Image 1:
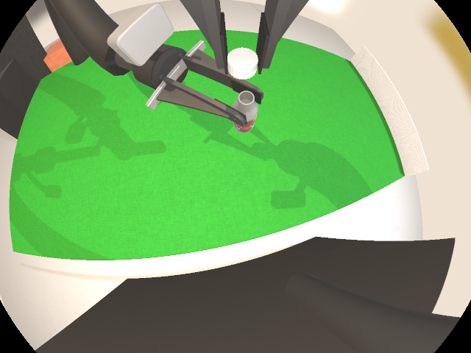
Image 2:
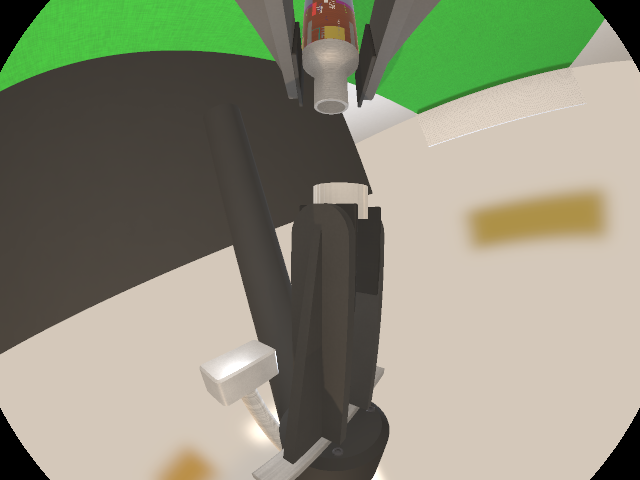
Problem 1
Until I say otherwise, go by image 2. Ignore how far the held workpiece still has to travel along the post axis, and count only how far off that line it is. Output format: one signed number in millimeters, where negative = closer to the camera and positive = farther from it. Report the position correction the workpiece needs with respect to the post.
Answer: 6.7
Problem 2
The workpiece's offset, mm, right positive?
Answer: 3.4 mm
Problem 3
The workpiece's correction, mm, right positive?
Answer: -3.4 mm
